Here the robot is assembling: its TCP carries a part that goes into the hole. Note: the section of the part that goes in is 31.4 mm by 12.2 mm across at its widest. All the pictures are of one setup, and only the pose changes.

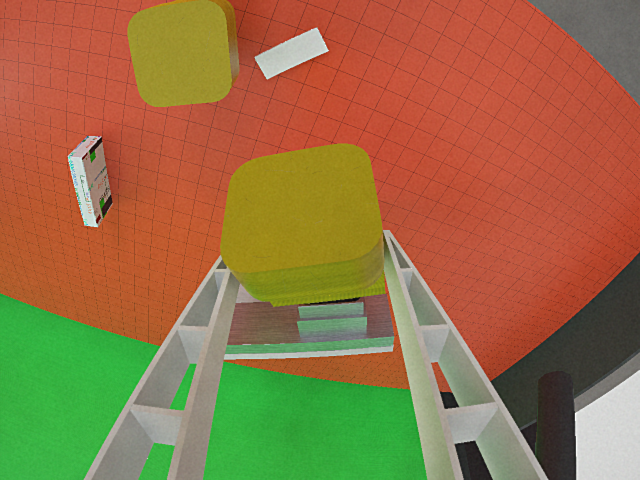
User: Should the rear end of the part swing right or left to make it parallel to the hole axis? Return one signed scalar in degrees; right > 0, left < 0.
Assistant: 7
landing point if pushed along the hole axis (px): x=331, y=300
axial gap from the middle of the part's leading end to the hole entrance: 8 mm

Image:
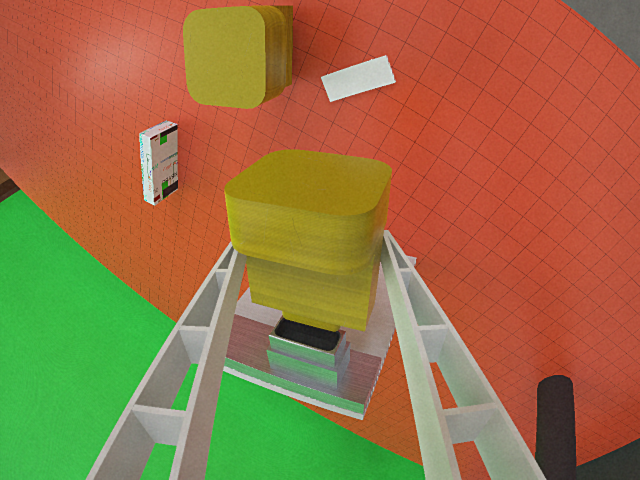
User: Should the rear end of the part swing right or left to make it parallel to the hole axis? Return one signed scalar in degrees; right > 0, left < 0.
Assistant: -3
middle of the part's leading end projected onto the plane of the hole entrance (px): x=313, y=327
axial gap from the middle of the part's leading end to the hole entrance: 7 mm

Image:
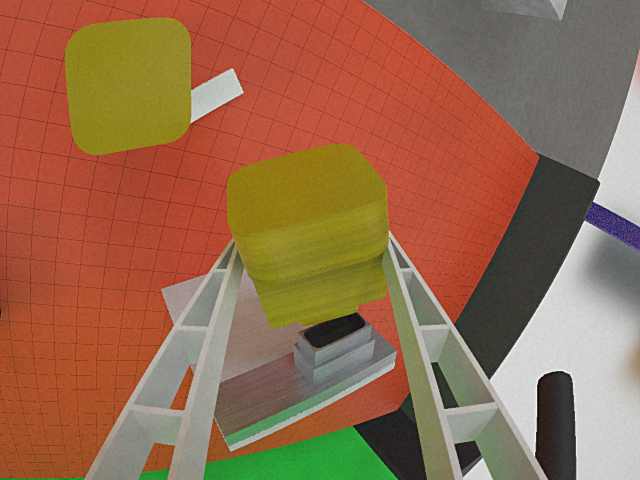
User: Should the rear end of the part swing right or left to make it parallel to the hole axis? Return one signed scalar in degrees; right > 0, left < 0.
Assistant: 9
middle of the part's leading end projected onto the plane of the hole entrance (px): x=327, y=325
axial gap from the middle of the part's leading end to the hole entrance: 10 mm

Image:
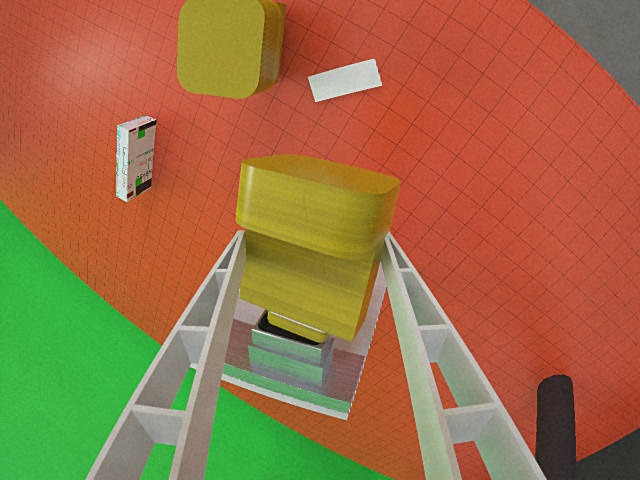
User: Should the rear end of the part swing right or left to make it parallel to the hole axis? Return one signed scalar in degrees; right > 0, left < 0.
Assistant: -7
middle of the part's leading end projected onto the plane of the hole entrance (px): x=298, y=331
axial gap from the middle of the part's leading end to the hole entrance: 3 mm

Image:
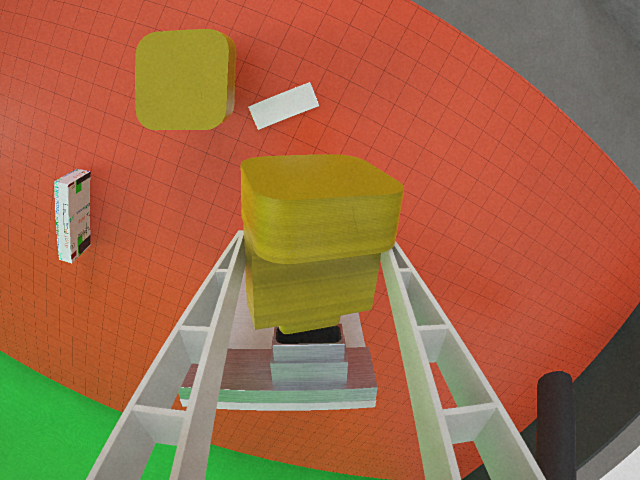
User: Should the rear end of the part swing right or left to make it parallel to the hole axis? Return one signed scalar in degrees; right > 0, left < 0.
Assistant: -4
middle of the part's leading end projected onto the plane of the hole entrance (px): x=308, y=336
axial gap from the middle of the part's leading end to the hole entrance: 10 mm
